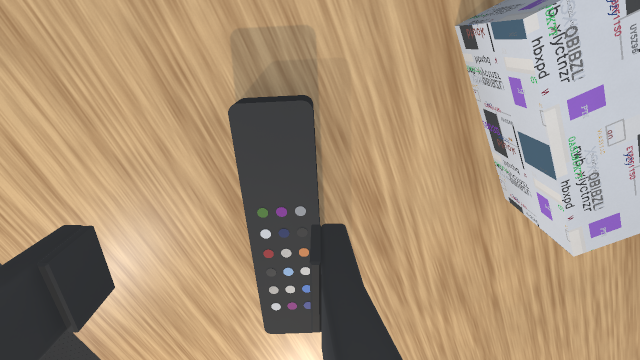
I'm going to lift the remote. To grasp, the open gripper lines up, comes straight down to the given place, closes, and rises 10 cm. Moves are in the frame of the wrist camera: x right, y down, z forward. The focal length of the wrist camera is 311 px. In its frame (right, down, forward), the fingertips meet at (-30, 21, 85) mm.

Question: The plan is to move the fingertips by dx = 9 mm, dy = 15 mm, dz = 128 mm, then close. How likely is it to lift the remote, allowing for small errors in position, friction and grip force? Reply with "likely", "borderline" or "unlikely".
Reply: likely

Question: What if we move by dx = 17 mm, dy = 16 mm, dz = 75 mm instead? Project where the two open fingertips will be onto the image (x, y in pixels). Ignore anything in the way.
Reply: (240, 252) and (349, 251)

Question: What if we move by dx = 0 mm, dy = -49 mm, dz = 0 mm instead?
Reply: (106, 75) and (311, 74)

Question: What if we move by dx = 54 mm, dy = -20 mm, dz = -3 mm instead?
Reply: (304, 182) and (517, 181)
